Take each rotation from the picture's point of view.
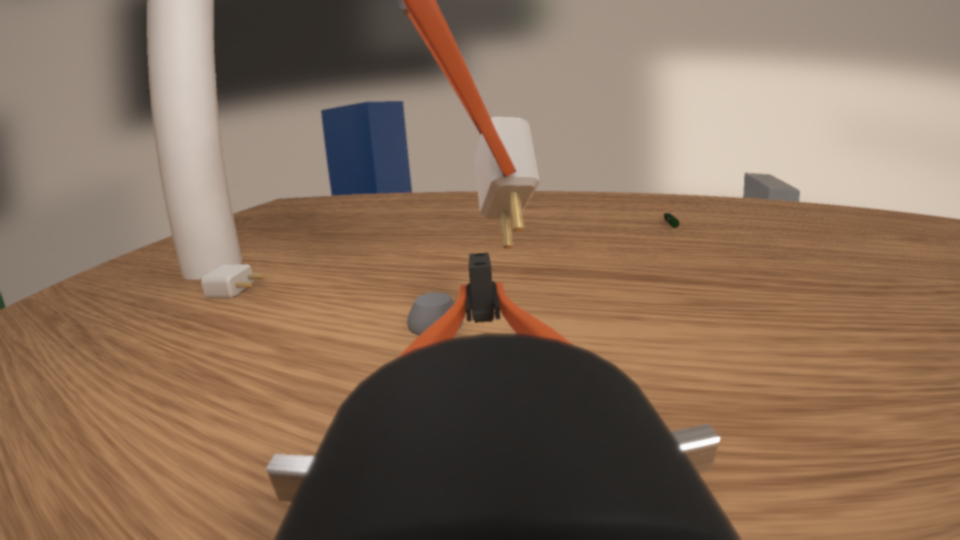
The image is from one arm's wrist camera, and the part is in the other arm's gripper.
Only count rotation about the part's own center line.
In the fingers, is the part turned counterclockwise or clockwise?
Clockwise

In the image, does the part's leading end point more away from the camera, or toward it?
Toward
